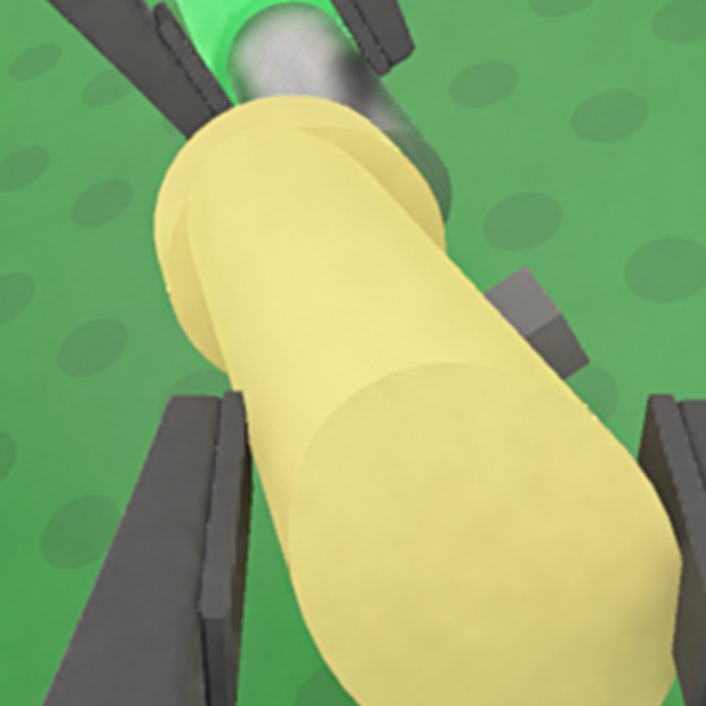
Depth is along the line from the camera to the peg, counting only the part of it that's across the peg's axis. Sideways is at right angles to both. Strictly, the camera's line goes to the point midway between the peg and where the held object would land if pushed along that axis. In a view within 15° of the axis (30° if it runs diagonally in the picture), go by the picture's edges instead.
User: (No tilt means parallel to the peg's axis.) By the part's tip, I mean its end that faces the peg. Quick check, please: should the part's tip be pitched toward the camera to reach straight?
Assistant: Yes
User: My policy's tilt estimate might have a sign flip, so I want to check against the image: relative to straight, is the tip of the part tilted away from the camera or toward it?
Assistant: The tip is tilted away from the camera.
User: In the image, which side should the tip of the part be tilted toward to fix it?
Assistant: Right
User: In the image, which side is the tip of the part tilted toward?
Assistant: Left
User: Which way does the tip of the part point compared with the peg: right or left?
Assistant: Left
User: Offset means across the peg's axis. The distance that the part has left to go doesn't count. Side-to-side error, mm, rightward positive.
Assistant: -10.7 mm
